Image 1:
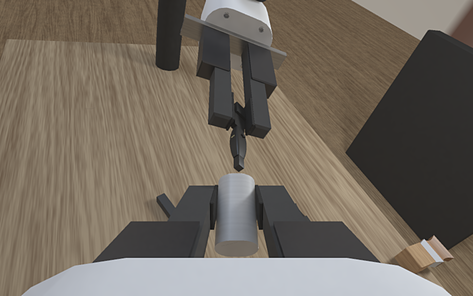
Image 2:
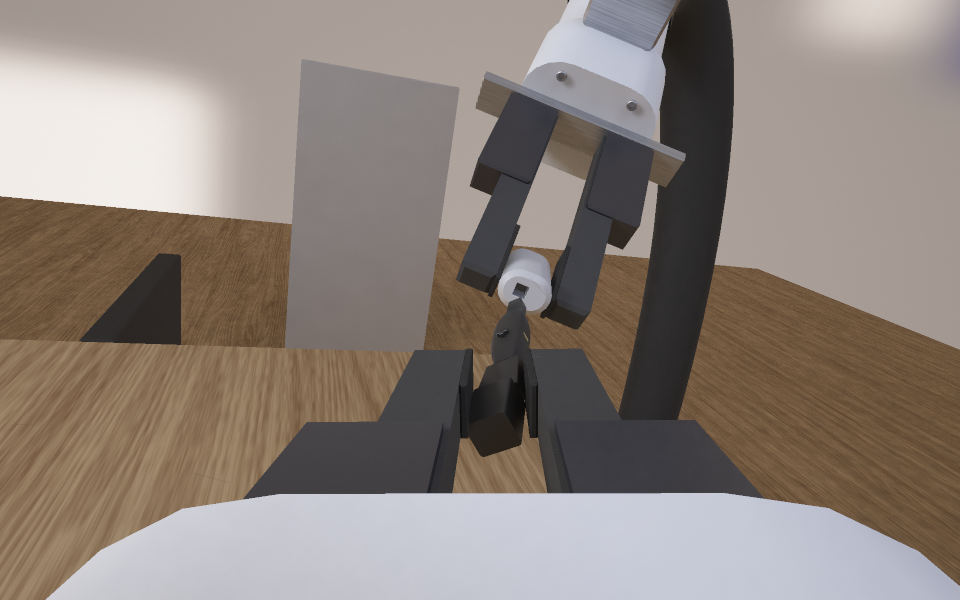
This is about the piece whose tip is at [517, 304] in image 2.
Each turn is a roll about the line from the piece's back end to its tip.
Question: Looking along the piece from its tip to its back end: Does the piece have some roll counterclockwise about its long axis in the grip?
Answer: no
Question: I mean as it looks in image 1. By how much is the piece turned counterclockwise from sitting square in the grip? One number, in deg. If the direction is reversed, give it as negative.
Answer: -25.9
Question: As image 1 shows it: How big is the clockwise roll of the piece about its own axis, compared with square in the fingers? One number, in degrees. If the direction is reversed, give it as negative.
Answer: +25.9
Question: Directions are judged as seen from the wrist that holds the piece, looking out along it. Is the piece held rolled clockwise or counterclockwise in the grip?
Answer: counterclockwise
